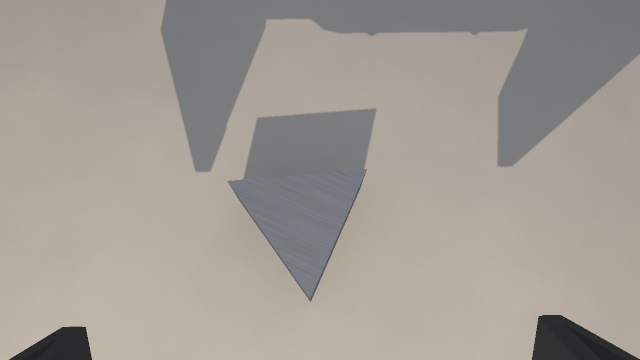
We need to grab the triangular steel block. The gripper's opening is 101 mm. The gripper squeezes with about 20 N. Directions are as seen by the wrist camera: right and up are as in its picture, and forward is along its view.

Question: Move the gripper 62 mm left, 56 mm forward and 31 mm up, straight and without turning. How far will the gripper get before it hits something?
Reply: About 60 mm
